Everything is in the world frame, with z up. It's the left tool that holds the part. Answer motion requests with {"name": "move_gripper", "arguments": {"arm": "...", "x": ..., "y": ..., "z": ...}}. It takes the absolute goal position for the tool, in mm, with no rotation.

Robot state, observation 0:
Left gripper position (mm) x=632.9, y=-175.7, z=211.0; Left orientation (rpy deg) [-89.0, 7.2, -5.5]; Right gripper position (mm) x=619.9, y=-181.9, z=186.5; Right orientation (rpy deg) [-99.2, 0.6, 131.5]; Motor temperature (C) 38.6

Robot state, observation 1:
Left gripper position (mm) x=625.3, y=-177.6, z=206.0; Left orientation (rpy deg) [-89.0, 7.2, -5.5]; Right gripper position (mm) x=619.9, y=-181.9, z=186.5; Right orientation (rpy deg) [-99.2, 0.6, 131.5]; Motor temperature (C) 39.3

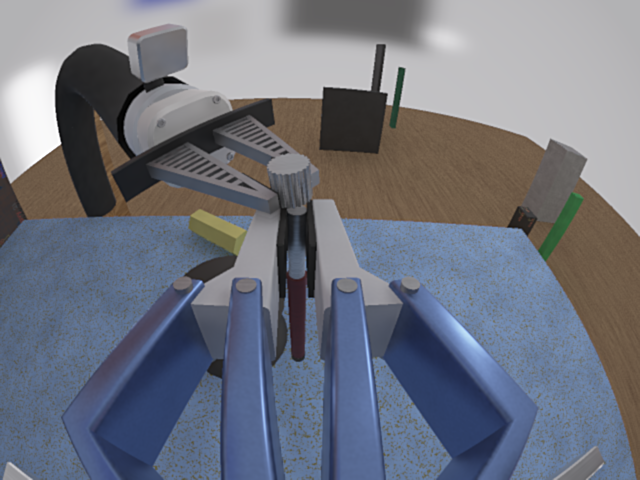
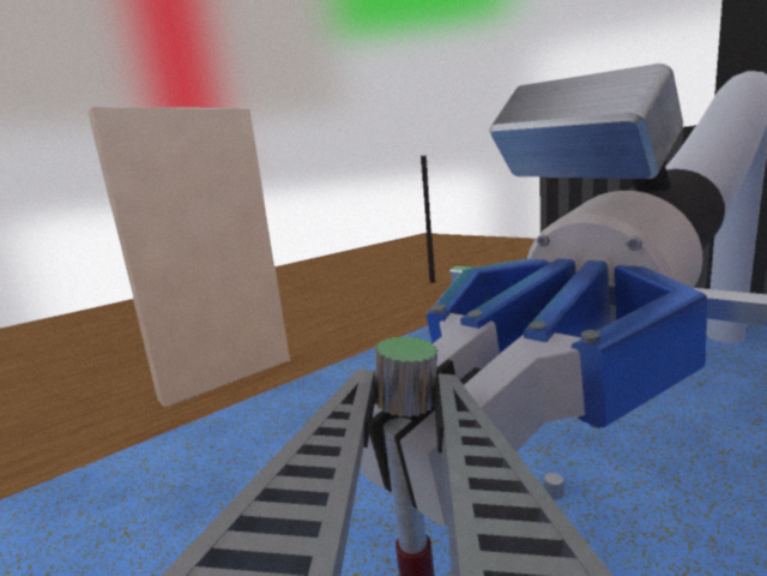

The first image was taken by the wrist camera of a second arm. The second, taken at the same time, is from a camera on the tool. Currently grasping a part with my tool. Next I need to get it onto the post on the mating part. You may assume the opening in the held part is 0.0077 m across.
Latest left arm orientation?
[-89.0, 7.2, -5.5]
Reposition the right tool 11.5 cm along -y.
{"name": "move_gripper", "arguments": {"arm": "right", "x": 619.9, "y": -296.9, "z": 186.5}}
